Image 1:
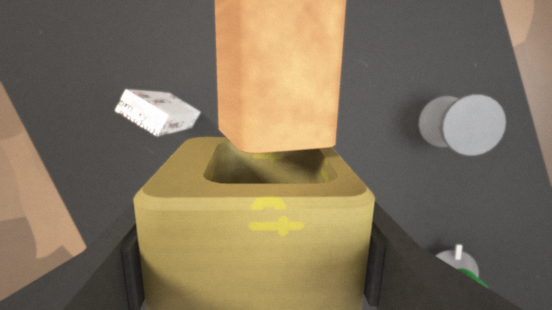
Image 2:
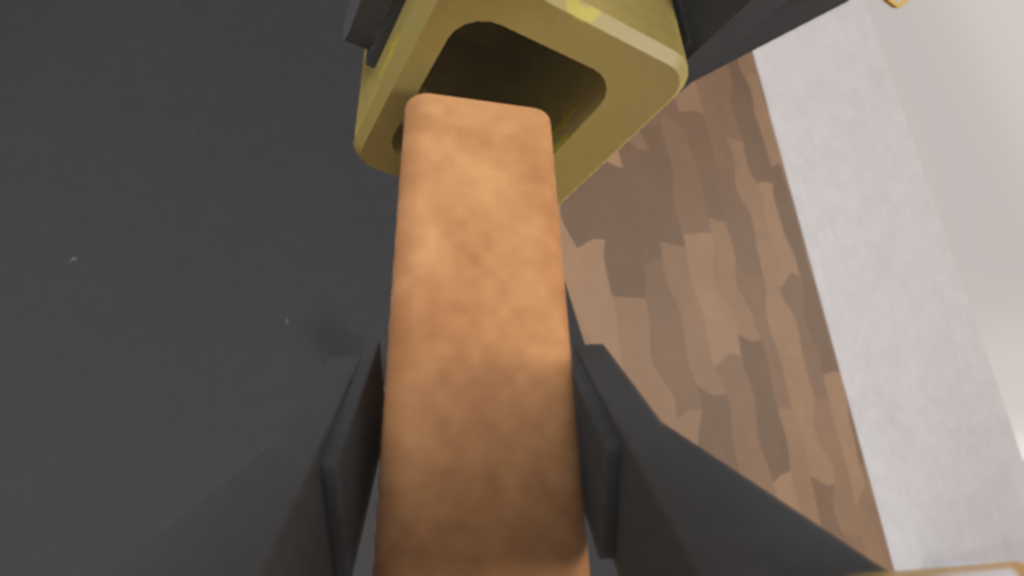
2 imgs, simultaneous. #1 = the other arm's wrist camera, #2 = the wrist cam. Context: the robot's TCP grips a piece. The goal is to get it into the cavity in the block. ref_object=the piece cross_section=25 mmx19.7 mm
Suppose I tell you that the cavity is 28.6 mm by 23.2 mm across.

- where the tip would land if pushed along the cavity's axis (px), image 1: (271, 149)
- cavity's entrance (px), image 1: (269, 157)

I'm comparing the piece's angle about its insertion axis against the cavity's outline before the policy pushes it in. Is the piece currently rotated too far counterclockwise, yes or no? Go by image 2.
Yes.

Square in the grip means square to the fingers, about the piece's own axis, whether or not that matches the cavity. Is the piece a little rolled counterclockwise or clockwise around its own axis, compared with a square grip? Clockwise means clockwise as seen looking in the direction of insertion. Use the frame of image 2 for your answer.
clockwise

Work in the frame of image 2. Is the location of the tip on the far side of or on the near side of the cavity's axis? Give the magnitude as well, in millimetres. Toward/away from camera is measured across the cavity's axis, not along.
far side, 5.4 mm

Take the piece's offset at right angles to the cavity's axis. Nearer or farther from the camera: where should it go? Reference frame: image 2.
nearer
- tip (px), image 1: (271, 136)
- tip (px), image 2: (468, 161)
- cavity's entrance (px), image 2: (494, 120)
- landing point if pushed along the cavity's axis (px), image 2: (468, 146)
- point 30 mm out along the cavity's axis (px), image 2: (499, 309)
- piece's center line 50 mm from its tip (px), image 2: (468, 522)
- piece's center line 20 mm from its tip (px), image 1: (273, 39)
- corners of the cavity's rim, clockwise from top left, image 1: (219, 140), (313, 141), (344, 183), (198, 183)
